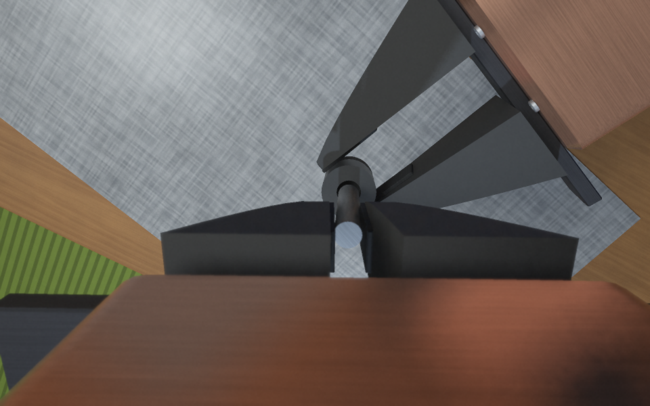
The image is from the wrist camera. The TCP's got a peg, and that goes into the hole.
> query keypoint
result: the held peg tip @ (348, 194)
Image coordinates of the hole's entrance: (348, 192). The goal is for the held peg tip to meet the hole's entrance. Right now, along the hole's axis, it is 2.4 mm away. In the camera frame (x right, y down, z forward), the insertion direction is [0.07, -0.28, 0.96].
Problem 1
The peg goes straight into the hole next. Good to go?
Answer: Yes. It's lined up and straight, so guide it straight in.

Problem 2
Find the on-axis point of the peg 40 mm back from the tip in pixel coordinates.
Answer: (348, 225)

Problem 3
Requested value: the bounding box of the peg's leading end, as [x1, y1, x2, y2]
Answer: [338, 184, 359, 204]

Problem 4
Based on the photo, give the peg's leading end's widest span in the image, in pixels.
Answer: 21 px

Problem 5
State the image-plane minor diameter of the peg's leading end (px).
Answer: 20 px

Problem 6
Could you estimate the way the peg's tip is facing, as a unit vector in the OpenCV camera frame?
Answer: [0.08, -0.28, 0.96]

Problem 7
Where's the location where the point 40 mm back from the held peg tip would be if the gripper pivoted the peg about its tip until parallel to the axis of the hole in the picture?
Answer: (348, 225)

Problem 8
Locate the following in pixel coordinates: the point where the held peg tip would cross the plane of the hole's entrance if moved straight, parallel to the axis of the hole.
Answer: (348, 193)
